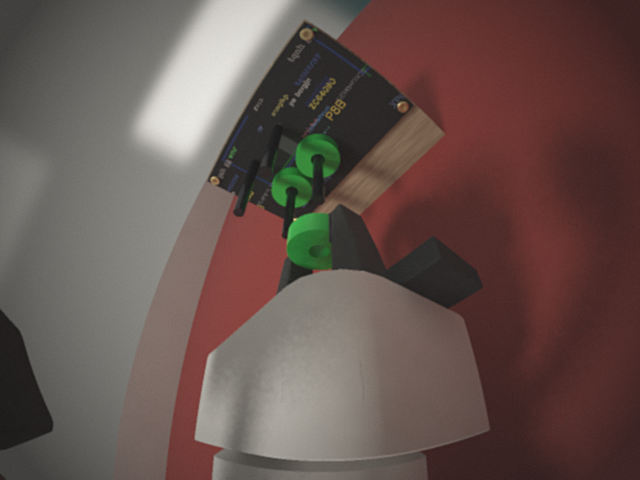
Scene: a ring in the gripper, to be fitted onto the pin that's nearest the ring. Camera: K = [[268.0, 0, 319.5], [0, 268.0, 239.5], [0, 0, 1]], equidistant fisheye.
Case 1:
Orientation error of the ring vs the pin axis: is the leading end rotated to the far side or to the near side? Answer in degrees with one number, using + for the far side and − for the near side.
-3
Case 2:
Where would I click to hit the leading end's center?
(319, 234)
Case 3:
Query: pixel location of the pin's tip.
(318, 200)
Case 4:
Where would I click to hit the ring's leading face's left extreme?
(288, 234)
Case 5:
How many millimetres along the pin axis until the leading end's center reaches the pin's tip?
21 mm
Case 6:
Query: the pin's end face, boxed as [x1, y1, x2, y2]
[312, 195, 324, 205]
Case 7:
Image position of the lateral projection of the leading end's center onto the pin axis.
(319, 230)
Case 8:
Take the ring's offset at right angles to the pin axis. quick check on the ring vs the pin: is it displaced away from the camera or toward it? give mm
away from the camera, 3 mm
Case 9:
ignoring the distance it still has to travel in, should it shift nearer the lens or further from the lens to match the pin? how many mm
nearer the lens, 3 mm
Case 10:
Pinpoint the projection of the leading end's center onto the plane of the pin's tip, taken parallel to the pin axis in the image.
(318, 205)
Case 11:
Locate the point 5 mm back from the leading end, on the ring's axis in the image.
(319, 243)
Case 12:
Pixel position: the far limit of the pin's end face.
(318, 205)
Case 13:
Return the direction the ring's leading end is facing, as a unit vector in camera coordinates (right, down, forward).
[0.02, -0.75, 0.66]
